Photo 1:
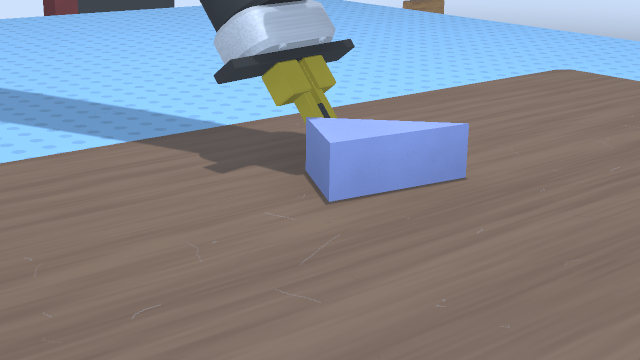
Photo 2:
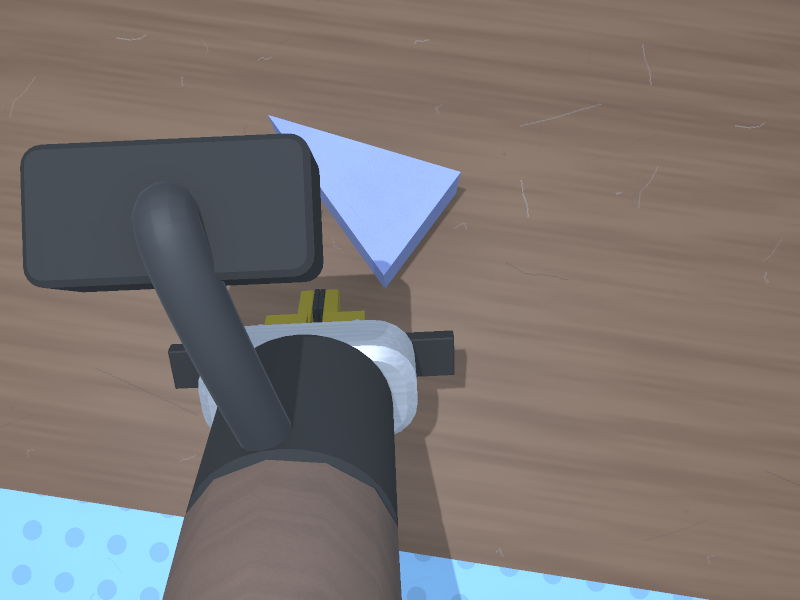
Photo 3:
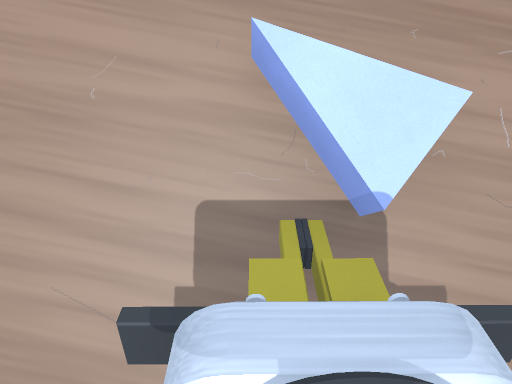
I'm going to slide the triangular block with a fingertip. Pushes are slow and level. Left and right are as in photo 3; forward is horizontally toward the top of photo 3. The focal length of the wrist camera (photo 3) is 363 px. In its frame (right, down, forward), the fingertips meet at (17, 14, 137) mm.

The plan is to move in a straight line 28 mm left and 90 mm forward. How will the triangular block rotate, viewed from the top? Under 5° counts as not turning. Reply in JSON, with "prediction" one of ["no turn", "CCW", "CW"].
{"prediction": "no turn"}
